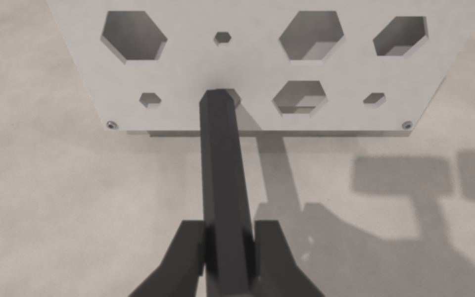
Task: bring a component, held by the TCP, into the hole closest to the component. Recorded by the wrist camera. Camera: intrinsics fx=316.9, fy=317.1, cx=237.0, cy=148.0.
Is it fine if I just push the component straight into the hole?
Not yet. Tilt the component's tail end 6° to the left, pivoting on its leading end. Move the component 4.8 mm to the right and 4.0 mm further from the camera. Then slide it straight in.
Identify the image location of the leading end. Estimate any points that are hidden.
[216, 100]
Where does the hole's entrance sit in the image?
[225, 100]
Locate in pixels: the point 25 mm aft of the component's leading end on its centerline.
[219, 135]
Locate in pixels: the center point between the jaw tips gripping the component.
[230, 236]
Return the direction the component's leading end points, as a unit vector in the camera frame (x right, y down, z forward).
[-0.10, -0.76, 0.64]
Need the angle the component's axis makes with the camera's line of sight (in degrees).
41
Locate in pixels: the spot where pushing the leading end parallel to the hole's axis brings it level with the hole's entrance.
[216, 94]
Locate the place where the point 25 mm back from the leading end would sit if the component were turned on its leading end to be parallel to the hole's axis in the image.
[214, 135]
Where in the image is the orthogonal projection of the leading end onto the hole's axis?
[225, 106]
